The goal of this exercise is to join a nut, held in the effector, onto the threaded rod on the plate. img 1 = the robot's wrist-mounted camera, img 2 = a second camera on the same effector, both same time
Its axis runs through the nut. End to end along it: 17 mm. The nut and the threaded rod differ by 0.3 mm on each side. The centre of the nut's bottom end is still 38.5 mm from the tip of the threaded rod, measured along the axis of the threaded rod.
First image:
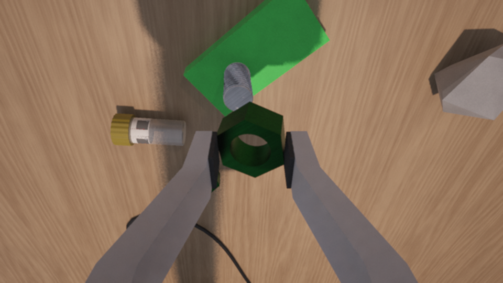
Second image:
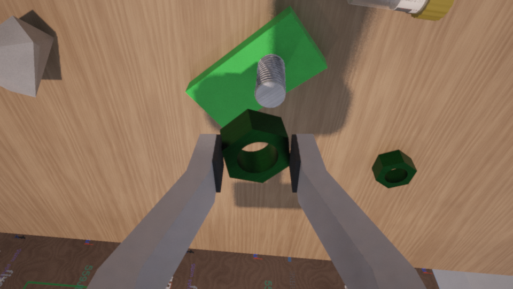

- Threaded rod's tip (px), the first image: (238, 99)
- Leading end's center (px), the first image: (254, 131)
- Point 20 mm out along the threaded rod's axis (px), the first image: (239, 115)
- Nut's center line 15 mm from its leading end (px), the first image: (250, 148)
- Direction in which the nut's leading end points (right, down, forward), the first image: [0.14, -0.61, 0.78]
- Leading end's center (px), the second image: (253, 136)
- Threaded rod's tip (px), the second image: (270, 95)
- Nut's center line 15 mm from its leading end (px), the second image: (257, 155)
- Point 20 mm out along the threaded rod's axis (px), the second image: (269, 114)
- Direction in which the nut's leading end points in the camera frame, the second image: [-0.14, -0.64, 0.75]
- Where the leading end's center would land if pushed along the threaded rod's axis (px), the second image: (257, 97)
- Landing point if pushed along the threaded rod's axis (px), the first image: (250, 96)
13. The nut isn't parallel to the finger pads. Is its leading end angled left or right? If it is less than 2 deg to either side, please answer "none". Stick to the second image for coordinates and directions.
Left
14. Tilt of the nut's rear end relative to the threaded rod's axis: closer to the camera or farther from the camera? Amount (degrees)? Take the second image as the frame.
Closer, 2 deg
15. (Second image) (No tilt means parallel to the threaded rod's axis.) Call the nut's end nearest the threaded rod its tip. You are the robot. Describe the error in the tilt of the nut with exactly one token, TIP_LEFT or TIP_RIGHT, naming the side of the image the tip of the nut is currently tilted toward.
TIP_LEFT
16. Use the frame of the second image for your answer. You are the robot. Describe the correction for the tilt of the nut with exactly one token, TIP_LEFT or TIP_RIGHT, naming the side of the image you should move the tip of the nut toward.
TIP_RIGHT
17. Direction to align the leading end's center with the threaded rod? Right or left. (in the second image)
Right
